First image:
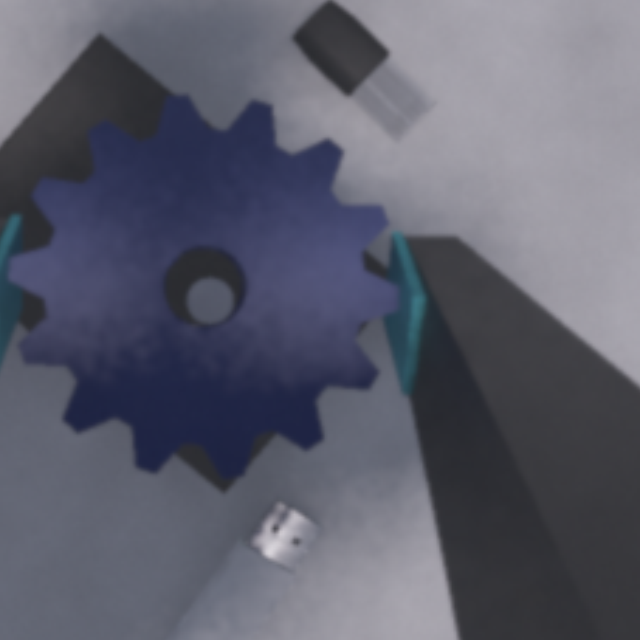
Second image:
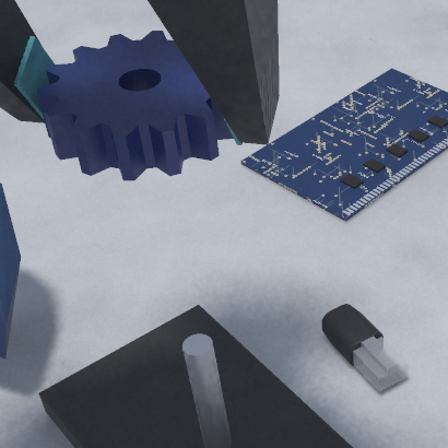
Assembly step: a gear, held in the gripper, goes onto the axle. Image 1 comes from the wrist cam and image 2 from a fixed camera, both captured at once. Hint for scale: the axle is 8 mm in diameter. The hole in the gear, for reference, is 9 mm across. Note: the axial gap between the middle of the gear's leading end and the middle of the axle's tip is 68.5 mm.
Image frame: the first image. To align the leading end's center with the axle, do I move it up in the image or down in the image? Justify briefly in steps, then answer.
Leading end at [202, 287], axle at [210, 300]
Gap along the axis ≈ 68.5 mm
Pushed straight on, it lands at [200, 289]
Its miss has a component of 11.0 px up in the image
Scale that way ≈ 5.66 px/mm
Offset = 11.0 / 5.66 = 1.9 mm
Final answer: down

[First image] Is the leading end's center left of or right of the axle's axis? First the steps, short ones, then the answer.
Leading end at [202, 287], axle at [210, 300]
Gap along the axis ≈ 68.5 mm
Pushed straight on, it lands at [200, 289]
Its miss has a component of 9.6 px left
Scale that way ≈ 5.73 px/mm
Offset = 9.6 / 5.73 = 1.7 mm
Final answer: left

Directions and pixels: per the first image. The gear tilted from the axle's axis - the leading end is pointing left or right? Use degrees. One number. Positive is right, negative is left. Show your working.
Leading end at [202, 287]
10 mm back along its center line: [205, 286]
If it were straight, that would be at [203, 286]
The difference has a component of 1.5 px right
At about 9.25 px/mm, that's 1.5 / 9.25 = 0.2 mm
Its tail end leans asin(0.2 / 10) = 1° that way, so its leading end points left
Final answer: -1

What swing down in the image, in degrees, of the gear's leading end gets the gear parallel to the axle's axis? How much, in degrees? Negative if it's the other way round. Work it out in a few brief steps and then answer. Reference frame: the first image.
Leading end at [202, 287]
10 mm back along its center line: [205, 286]
If it were straight, that would be at [203, 286]
The difference has a component of 0.3 px down in the image
At about 9.14 px/mm, that's 0.3 / 9.14 = 0.0 mm
Its tail end leans asin(0.0 / 10) = 0° that way
Final answer: 0
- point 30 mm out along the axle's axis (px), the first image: [212, 301]
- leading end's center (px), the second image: [148, 122]
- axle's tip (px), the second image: [197, 344]
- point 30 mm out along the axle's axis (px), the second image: [179, 259]
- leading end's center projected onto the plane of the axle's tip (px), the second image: [193, 338]
